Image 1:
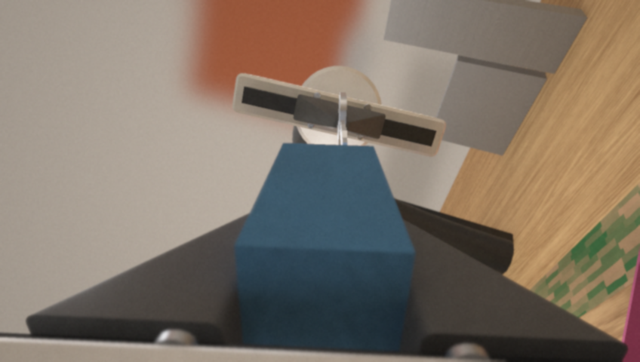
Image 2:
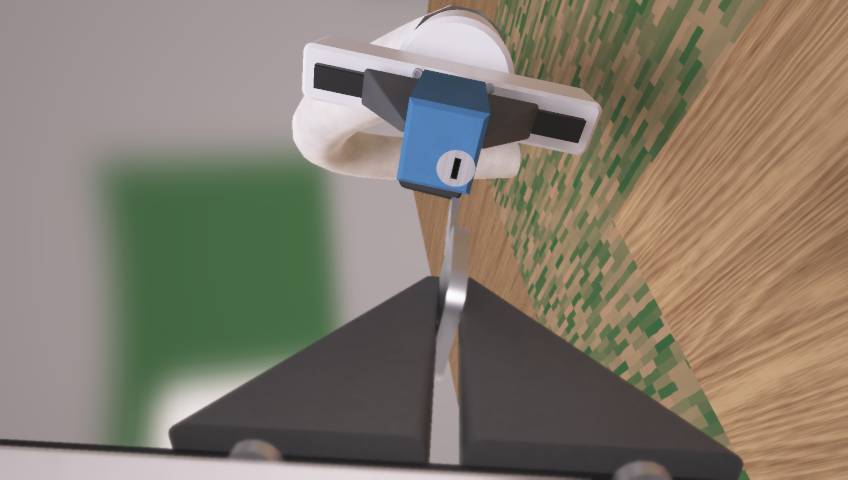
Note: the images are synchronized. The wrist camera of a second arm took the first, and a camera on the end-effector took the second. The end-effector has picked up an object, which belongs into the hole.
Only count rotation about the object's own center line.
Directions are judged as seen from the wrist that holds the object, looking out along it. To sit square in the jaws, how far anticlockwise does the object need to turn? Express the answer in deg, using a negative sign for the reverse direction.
11
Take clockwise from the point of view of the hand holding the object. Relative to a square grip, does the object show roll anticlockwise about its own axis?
no
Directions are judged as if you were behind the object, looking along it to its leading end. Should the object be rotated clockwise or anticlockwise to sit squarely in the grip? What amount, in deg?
11 degrees anticlockwise
